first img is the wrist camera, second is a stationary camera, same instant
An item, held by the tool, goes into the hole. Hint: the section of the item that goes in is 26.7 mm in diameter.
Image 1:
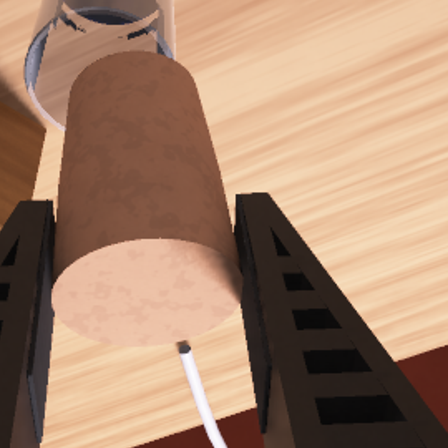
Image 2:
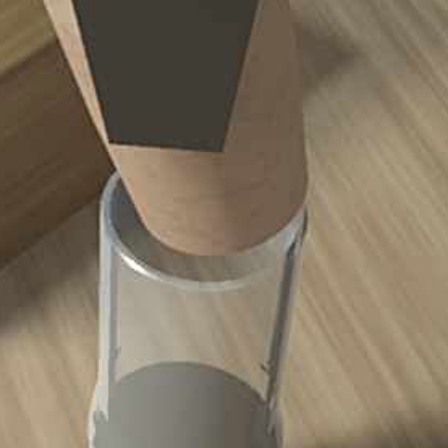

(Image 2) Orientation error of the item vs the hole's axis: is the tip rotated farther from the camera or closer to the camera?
Farther
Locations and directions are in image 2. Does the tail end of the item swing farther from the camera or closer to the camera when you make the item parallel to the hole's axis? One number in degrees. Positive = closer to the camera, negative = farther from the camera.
-4
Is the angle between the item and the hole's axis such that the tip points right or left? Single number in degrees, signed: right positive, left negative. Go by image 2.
13
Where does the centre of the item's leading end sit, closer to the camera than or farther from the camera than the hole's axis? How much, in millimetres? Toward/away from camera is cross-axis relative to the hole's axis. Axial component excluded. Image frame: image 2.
6.9 mm closer
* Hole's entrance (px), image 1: (100, 77)
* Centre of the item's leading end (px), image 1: (133, 99)
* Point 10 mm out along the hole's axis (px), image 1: (97, 104)
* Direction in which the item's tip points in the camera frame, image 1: [-0.08, -0.71, 0.70]
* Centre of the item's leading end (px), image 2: (221, 187)
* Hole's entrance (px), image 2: (203, 209)
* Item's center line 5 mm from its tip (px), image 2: (214, 163)
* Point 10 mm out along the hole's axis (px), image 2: (207, 161)
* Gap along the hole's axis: 12.3 mm
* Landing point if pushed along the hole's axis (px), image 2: (215, 246)
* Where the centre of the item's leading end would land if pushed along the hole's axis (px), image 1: (135, 67)
